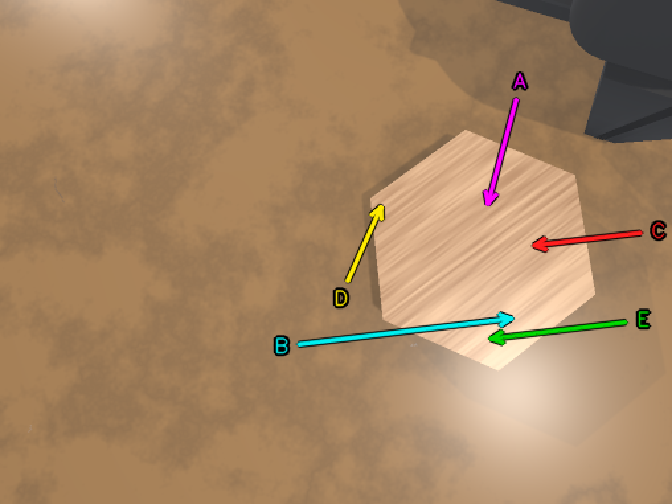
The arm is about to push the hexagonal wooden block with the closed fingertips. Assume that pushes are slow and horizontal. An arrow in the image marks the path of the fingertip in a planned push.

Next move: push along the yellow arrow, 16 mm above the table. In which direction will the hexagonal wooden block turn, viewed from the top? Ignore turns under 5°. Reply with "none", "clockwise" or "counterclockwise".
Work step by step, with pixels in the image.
The push goes from (347, 280) to (381, 207).
In the image, it goes mostly up.
The center of mass is at (477, 249).
The push's line passes left of the center of mass.
Pushing up, left of the center of mass, turns it clockwise.
Answer: clockwise
